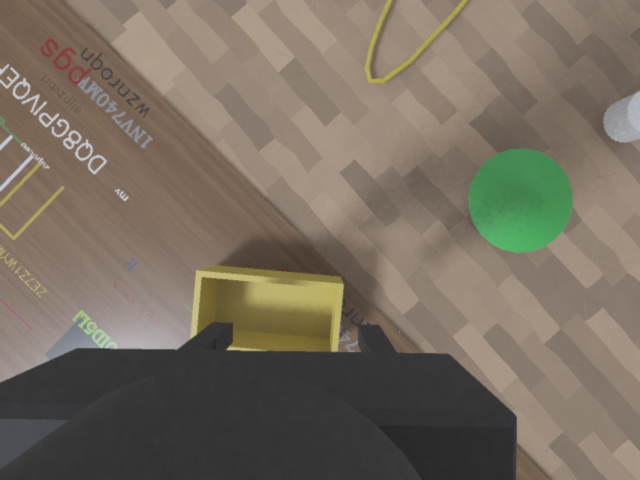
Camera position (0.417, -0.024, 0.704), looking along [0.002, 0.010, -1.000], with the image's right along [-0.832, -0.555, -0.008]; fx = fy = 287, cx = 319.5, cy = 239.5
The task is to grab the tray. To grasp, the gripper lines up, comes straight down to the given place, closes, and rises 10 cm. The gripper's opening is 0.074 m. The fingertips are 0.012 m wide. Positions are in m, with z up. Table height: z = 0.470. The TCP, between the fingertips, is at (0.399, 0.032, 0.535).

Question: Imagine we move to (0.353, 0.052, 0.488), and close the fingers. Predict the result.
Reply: The fingers miss it, and close on air.

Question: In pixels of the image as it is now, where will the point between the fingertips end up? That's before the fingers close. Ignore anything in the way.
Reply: (336, 367)

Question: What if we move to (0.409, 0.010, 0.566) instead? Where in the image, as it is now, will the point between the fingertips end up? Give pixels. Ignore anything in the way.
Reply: (296, 306)

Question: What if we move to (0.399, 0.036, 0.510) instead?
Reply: (295, 326)

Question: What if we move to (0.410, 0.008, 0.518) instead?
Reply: (303, 285)
